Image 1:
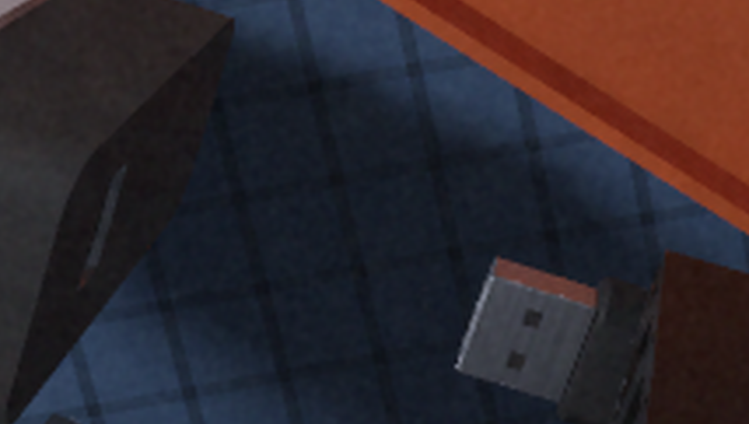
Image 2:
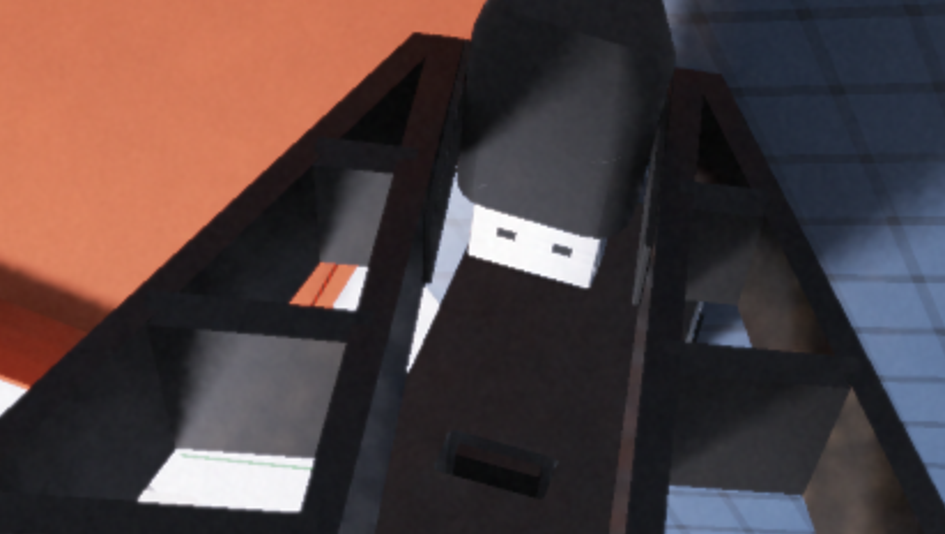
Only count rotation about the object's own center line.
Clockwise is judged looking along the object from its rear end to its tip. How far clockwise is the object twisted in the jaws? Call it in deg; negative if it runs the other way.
11
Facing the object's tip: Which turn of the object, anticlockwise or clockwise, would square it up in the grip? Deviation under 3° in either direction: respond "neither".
Clockwise
